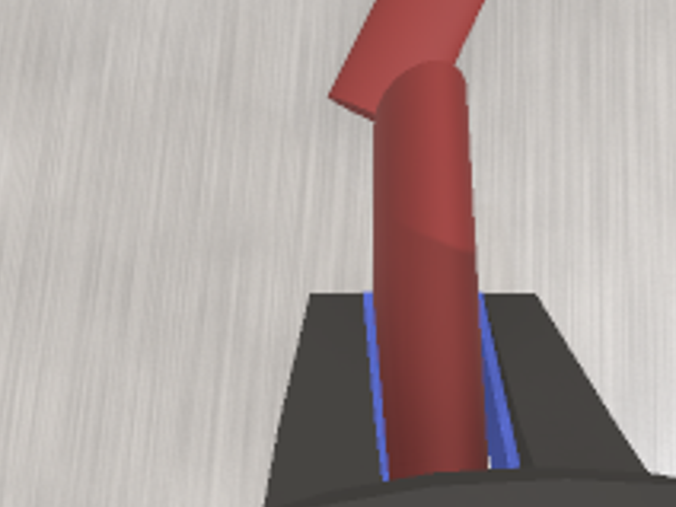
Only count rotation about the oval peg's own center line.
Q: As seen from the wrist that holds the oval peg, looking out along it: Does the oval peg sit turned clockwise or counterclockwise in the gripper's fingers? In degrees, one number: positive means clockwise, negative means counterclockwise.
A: 7
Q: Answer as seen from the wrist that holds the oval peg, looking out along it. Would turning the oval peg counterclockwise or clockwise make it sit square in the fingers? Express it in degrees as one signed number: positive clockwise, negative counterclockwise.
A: -7
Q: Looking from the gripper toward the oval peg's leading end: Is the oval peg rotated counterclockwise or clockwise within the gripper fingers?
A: Clockwise
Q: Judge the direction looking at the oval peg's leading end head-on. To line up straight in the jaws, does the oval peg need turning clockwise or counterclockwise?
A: Clockwise
